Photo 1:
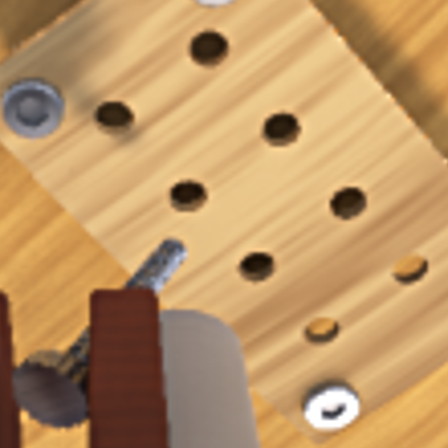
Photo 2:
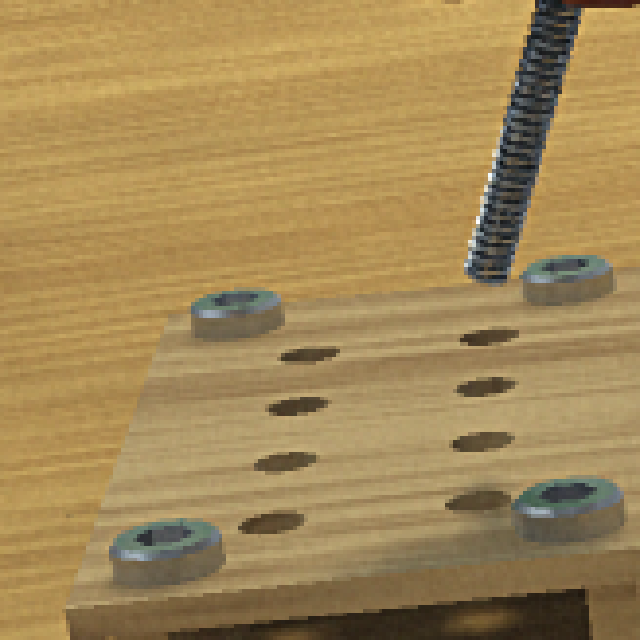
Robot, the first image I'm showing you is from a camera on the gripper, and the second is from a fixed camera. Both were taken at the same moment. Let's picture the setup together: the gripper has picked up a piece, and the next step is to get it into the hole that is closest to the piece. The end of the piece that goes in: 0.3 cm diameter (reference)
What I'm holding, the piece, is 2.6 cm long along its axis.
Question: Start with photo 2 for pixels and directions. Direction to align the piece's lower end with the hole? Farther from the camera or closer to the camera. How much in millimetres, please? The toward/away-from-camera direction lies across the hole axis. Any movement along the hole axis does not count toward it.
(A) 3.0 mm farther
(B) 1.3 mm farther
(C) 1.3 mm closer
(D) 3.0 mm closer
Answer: B

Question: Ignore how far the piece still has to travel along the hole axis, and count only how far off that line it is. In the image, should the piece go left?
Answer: Yes

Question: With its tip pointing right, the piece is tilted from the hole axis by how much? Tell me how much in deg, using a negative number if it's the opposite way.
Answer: -19

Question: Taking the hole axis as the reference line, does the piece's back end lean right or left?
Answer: Right

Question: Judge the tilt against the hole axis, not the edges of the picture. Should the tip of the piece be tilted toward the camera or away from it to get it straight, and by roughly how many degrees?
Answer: Toward the camera, 17°

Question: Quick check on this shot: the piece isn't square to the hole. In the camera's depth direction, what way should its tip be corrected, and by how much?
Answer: Toward the camera, 17°
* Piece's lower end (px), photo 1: [174, 249]
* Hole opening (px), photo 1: [187, 196]
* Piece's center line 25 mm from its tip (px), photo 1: [54, 389]
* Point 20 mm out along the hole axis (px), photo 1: [202, 297]
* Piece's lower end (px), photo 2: [485, 274]
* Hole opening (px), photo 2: [482, 441]
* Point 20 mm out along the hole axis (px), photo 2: [442, 131]
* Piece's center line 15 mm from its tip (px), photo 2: [543, 64]
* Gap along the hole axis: 11.0 mm
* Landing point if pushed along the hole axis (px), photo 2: [507, 444]
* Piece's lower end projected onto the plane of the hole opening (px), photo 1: [168, 197]
